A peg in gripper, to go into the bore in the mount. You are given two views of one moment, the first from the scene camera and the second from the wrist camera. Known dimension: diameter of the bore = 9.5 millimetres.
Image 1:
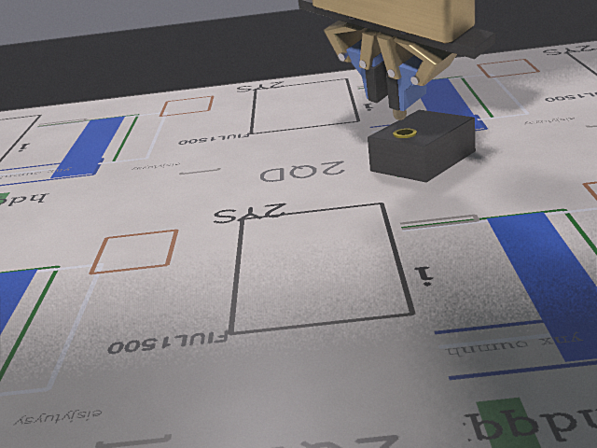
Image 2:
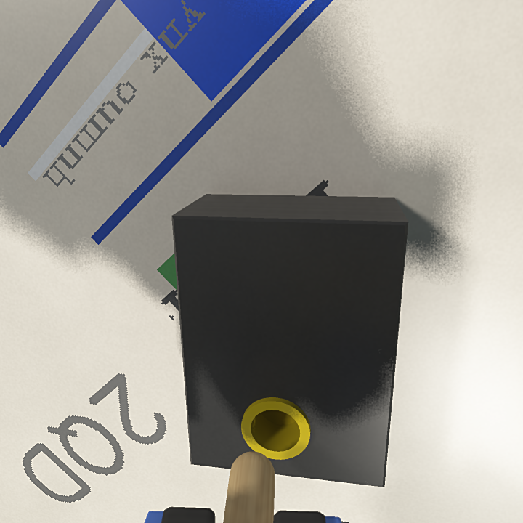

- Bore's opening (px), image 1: (404, 132)
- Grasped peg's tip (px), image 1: (400, 119)
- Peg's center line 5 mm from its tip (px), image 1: (399, 111)
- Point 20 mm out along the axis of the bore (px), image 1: (402, 98)
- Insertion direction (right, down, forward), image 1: [0.11, 0.90, 0.42]
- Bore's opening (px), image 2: (275, 431)
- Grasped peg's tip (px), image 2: (253, 457)
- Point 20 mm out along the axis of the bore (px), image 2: (256, 520)
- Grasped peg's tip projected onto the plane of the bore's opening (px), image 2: (261, 429)
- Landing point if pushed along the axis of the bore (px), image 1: (401, 131)

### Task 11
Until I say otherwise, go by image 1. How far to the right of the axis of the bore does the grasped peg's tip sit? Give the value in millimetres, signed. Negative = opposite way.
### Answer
-2

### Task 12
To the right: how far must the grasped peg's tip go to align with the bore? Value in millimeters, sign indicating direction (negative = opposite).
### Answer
2

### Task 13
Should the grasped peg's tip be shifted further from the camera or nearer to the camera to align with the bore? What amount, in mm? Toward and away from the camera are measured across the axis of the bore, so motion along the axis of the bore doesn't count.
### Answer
Nearer, 2 mm

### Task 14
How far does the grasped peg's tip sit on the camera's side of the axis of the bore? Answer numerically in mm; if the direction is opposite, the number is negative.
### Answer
-2

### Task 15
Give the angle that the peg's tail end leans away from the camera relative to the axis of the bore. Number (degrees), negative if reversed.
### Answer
-12

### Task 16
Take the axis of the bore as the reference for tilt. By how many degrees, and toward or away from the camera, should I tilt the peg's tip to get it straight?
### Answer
12 degrees, toward the camera.
